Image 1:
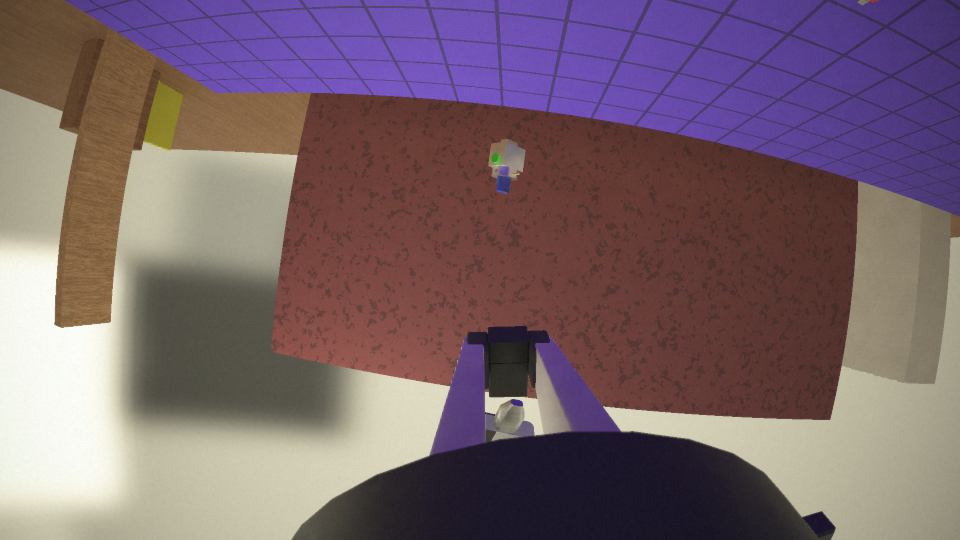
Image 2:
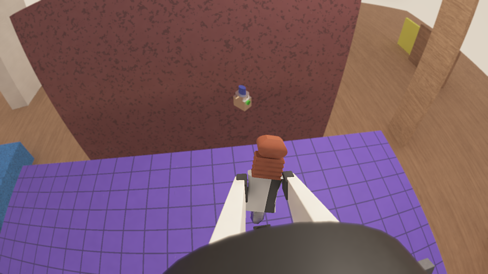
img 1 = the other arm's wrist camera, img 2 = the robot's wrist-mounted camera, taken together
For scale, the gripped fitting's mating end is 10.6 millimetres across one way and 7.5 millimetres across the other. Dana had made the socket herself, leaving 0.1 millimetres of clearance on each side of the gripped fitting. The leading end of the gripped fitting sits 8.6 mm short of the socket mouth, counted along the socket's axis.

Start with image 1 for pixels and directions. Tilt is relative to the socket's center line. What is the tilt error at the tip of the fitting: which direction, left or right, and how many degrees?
Right, 18.8°
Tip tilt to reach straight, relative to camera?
7.0° away from the camera.
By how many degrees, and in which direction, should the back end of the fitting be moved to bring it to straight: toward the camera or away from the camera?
7.0°, toward the camera
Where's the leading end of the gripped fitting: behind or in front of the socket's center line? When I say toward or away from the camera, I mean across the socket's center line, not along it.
behind
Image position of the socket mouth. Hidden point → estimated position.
[507, 388]
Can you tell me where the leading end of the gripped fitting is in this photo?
[517, 402]
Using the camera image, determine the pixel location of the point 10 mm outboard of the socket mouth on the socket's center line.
[507, 408]
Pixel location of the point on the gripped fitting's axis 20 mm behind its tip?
[500, 433]
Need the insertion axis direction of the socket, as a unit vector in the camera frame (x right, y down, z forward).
[-0.02, -0.93, -0.38]
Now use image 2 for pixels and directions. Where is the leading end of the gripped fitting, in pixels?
[255, 222]
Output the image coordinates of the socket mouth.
[262, 230]
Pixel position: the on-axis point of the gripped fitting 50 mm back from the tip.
[267, 165]
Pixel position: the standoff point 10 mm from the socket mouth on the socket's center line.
[260, 222]
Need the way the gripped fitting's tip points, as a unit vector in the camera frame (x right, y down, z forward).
[-0.14, 0.94, 0.31]
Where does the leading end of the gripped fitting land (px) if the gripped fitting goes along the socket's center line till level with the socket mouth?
[257, 229]
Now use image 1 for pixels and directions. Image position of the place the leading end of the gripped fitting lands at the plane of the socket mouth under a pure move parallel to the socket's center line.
[517, 385]
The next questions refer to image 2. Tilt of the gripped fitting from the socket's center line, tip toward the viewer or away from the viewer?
toward
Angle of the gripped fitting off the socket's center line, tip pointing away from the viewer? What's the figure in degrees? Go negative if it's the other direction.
-6.3
